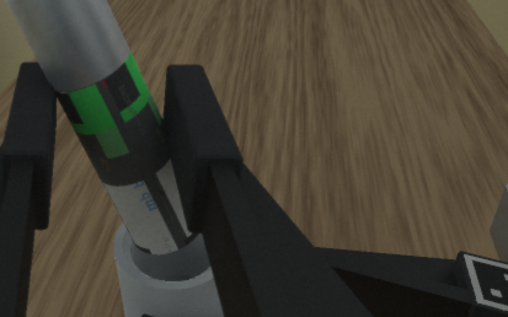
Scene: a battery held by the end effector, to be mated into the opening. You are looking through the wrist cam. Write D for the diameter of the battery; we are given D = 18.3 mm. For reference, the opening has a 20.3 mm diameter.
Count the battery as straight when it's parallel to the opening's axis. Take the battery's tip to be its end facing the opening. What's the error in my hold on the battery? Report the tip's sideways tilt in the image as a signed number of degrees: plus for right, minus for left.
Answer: 16°
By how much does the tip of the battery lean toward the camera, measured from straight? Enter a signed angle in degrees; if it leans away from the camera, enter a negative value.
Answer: 2°
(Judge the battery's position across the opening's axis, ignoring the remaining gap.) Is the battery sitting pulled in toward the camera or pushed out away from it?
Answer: Pulled in toward the camera, 2.6 mm.
